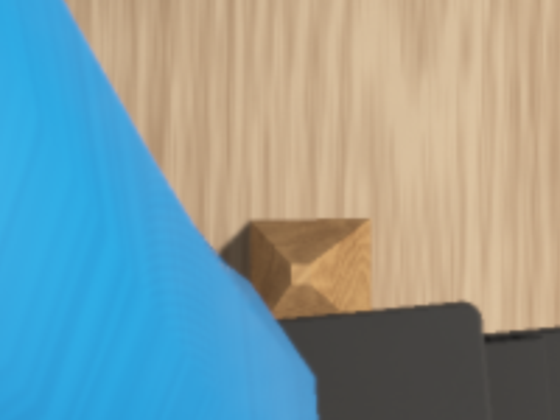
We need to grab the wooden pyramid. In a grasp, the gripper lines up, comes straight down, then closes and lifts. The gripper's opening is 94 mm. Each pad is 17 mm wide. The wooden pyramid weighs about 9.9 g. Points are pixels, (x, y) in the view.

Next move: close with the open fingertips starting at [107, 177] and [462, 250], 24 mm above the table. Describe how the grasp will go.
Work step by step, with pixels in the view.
Way in: clear.
The fingers overlap it by 7 mm from their tips.
They meet a corner or a slope.
That's too steep for friction to hold.
Answer: It slips out as the fingers close.
